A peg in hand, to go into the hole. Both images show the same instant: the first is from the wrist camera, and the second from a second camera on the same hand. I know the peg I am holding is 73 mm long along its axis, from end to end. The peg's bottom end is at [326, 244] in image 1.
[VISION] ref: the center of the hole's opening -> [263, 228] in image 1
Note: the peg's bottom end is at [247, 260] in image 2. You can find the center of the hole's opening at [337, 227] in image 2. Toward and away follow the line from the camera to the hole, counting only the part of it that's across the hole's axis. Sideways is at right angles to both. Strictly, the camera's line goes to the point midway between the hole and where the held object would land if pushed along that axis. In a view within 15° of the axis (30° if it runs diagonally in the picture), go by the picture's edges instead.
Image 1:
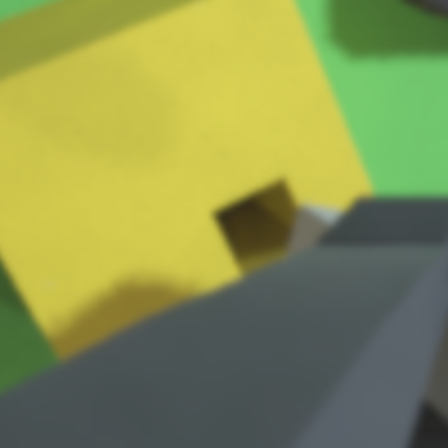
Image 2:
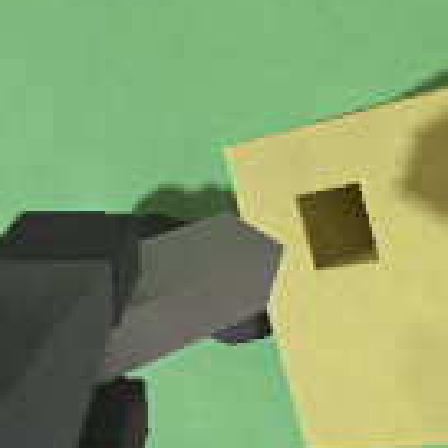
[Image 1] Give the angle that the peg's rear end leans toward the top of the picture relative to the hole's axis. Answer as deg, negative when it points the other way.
0
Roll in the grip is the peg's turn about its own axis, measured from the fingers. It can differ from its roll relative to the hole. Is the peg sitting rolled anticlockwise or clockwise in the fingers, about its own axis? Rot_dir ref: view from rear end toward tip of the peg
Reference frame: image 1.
clockwise
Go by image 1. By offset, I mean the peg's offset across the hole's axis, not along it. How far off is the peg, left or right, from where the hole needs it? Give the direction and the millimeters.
3.9 mm right
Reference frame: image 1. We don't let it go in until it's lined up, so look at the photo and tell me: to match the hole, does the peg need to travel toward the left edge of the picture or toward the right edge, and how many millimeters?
Toward the left edge, 3.9 mm
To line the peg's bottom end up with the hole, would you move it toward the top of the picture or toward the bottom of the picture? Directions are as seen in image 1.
down
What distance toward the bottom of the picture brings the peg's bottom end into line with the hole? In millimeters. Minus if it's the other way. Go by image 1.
1.4
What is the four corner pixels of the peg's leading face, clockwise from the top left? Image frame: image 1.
[300, 203], [369, 214], [351, 284], [281, 275]
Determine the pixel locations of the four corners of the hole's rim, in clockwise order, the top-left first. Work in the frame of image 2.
[296, 196], [358, 182], [378, 259], [316, 270]
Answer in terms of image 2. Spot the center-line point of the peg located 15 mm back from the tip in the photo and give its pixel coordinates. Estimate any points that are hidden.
[178, 288]
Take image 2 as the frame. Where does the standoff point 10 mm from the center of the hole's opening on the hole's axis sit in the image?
[298, 243]
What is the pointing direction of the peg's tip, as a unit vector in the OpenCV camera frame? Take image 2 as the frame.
[0.57, -0.19, 0.80]
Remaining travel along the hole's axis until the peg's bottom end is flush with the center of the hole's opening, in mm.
17.3 mm
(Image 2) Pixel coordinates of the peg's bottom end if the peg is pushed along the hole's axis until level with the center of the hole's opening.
[316, 231]
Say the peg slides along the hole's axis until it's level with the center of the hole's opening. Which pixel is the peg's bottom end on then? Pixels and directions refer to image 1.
[287, 216]
